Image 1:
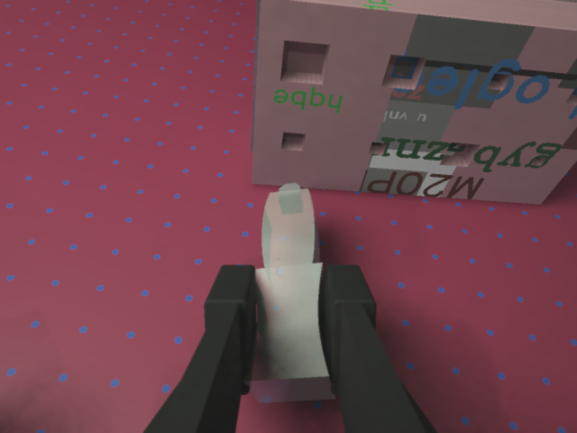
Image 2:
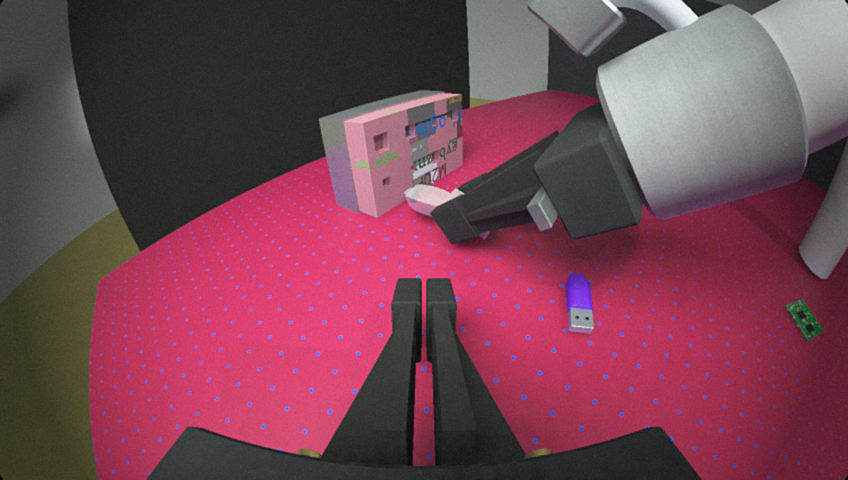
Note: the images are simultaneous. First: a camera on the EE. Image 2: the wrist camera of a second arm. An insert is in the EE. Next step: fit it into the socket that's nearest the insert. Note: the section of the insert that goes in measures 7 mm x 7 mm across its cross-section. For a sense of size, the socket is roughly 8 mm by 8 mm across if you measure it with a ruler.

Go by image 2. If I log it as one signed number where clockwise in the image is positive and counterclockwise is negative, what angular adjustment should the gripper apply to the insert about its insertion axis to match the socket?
16.0°

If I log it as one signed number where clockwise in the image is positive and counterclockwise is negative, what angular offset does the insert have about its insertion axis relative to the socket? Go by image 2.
-16.0°

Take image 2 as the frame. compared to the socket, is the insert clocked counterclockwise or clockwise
counterclockwise

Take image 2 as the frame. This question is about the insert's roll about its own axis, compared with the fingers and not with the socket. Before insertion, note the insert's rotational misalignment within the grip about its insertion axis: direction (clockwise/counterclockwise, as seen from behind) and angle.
Counterclockwise, 10.0°

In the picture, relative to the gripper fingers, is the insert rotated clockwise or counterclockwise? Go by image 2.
It's rotated counterclockwise.

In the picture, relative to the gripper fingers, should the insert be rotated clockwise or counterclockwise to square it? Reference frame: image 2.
It should be rotated clockwise.

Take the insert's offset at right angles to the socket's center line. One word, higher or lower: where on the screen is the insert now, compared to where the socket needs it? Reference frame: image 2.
lower

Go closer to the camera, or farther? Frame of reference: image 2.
Closer.

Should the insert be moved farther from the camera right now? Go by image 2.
No

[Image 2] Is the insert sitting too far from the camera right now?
Yes
